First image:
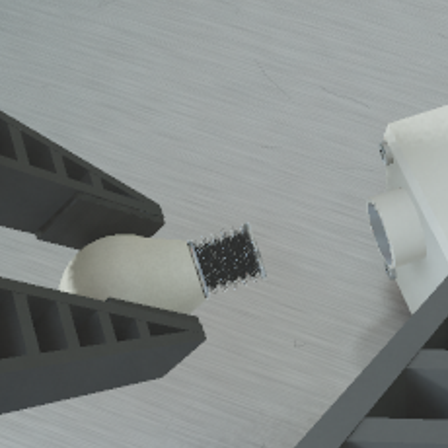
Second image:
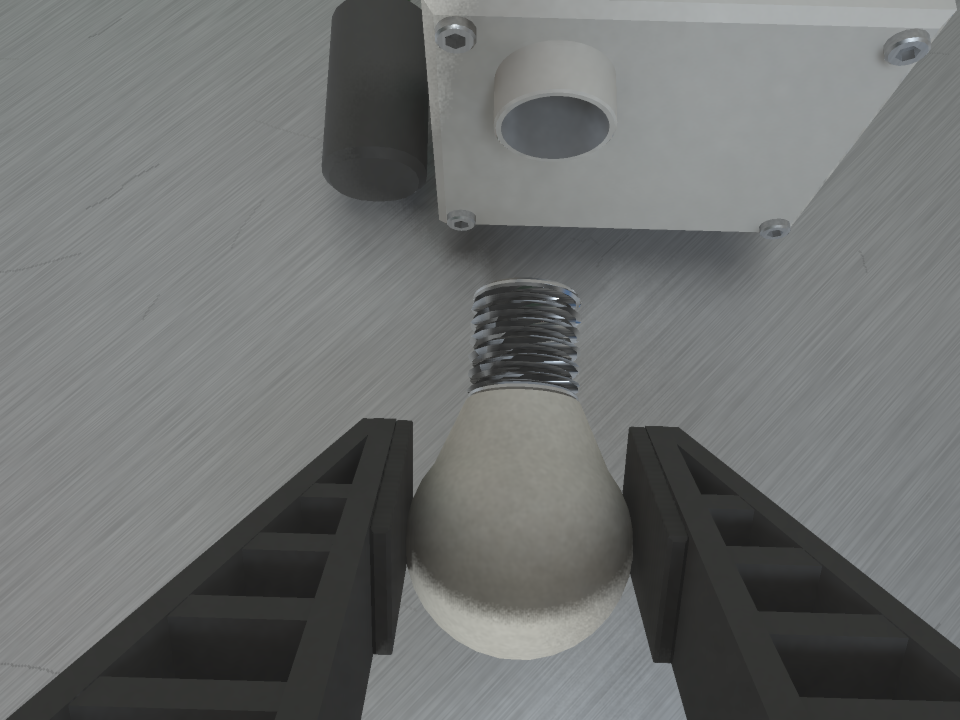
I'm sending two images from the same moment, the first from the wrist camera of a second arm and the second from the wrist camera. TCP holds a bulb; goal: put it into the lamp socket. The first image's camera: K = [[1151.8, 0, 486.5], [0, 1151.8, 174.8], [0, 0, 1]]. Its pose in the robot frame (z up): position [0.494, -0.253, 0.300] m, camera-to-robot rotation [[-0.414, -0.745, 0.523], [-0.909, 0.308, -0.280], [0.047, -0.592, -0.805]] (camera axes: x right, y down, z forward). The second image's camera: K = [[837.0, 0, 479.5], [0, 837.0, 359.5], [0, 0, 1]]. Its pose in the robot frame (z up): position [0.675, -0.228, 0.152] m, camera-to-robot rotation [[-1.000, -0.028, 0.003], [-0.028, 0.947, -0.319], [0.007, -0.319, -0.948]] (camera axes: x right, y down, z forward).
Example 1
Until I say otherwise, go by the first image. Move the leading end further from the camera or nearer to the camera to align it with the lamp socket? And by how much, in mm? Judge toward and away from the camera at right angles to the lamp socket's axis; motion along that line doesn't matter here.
further, 1.6 mm
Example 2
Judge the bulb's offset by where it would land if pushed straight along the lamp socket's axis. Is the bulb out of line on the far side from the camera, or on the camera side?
On the camera side, 1.6 mm.
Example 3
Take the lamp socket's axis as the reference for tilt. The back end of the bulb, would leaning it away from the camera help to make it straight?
No
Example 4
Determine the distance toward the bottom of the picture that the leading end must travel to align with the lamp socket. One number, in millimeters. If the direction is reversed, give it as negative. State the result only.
6.7
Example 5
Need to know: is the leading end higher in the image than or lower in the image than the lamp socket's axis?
higher
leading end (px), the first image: (257, 250)
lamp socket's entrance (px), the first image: (379, 233)
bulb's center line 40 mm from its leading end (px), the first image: (109, 299)
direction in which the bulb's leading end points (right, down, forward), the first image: [0.92, -0.31, 0.25]
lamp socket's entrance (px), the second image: (554, 129)
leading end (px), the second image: (526, 297)
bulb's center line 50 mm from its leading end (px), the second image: (514, 640)
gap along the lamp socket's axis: 33.5 mm
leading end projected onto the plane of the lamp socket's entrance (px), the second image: (528, 111)
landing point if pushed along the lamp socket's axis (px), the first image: (372, 210)
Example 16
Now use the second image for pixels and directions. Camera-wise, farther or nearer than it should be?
Nearer
